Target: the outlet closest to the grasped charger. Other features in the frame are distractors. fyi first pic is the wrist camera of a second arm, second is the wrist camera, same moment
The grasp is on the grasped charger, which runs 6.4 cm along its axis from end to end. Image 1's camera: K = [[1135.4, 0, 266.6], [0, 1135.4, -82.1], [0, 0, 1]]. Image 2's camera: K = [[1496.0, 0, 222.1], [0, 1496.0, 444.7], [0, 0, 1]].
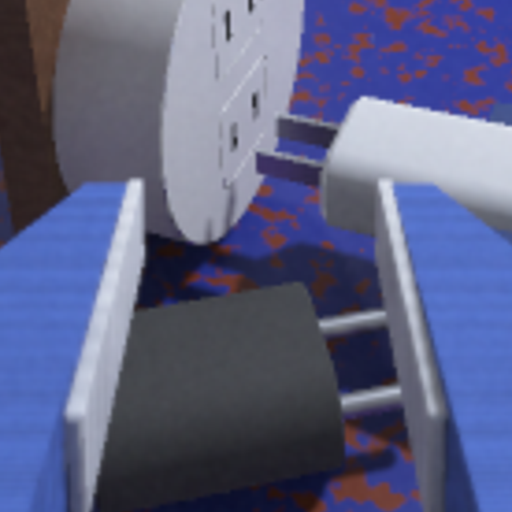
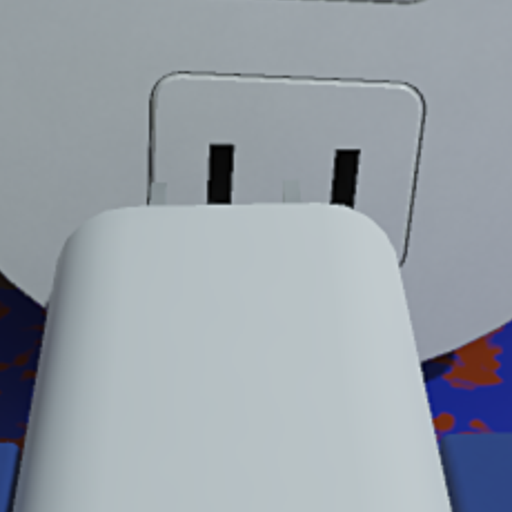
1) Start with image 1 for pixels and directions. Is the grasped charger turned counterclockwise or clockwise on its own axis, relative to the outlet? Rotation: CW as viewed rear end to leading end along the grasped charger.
counterclockwise
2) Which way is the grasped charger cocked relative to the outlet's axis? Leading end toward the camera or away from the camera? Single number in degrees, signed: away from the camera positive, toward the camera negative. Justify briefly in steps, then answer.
If it were straight, the grasped charger would be seen about 72° from end-on
It's seen about 72° from end-on
Its rear end leans 72 - 72 = 0°
So: 0
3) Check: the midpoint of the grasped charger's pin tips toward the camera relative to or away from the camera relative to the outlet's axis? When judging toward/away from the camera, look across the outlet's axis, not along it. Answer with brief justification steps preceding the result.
Image 1: leading end at (266, 141), outlet at (244, 121)
Image 2: leading end at (225, 209), outlet at (282, 180)
Let g be the gap along the axis, d the offset away from image 1's camera, and s the offset downward in image 1
s ≈ 3.5 mm
In image 1 it looks 5.7 mm out along the axis: 0.94 g + 0.34 d = 5.7
In image 2 it looks -5.8 mm across the axis (right is positive): 0.67 d - 0.75 s = -5.8
Solving: g = 7.8 mm, d = -4.7 mm
So: toward
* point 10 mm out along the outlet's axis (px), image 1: (285, 129)
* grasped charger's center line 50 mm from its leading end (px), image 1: (486, 191)
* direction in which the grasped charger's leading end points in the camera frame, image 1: [-0.93, -0.14, 0.35]
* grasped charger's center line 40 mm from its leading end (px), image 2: (229, 445)
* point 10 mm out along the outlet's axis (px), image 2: (286, 224)
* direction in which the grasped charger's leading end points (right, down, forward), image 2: [-0.01, -0.58, 0.82]
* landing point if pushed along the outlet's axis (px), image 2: (224, 174)
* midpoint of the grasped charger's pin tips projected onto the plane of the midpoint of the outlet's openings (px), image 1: (234, 134)
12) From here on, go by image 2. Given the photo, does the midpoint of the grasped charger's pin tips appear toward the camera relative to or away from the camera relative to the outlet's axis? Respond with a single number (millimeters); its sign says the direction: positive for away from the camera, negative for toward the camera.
-0.9
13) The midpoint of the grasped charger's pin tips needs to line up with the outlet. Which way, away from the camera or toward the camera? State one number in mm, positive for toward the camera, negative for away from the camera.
-0.9
